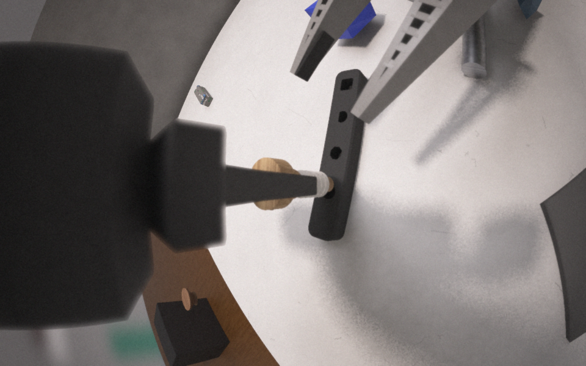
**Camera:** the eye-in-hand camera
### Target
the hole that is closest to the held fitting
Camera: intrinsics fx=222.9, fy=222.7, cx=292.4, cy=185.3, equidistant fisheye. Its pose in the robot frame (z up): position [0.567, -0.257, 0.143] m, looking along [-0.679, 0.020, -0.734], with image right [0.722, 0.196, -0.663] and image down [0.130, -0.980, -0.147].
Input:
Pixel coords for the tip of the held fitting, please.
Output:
(327, 184)

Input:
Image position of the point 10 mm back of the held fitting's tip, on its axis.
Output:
(319, 184)

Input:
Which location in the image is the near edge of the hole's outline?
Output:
(334, 193)

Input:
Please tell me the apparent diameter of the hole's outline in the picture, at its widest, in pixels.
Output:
15 px

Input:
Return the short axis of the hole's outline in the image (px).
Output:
13 px

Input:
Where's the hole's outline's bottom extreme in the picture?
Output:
(326, 199)

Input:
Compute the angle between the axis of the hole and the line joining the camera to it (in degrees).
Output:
33.5 deg

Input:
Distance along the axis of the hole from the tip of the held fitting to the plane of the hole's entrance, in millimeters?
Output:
2.2 mm

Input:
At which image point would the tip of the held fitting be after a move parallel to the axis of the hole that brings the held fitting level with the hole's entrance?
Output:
(329, 184)

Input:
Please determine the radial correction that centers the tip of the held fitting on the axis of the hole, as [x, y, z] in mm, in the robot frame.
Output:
[0.5, -4.8, 0.0]

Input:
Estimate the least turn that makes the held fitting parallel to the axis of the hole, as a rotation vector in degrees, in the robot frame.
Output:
[-8, -1, 0]

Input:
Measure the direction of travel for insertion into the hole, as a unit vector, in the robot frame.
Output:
[0.00, 0.00, -1.00]

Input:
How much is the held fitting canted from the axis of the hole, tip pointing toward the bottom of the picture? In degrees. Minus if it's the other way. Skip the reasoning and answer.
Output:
-8.3

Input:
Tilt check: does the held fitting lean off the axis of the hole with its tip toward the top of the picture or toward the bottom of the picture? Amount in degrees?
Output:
up, 8.3 deg

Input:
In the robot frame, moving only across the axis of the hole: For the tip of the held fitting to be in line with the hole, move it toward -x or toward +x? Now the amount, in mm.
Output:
+x, 0.5 mm
